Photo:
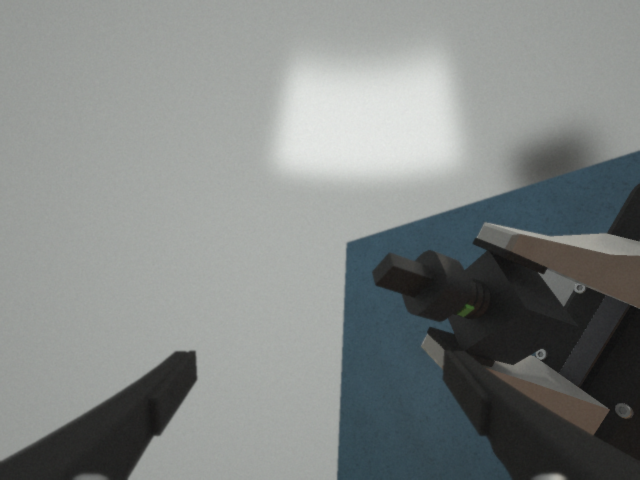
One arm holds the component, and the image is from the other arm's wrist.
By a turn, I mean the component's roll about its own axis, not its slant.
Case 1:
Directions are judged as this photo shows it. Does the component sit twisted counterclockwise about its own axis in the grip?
no

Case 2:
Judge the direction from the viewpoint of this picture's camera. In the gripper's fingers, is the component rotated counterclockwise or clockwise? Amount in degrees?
27 degrees clockwise

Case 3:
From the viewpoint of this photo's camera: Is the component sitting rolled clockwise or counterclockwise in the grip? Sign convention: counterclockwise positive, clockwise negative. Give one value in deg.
-27
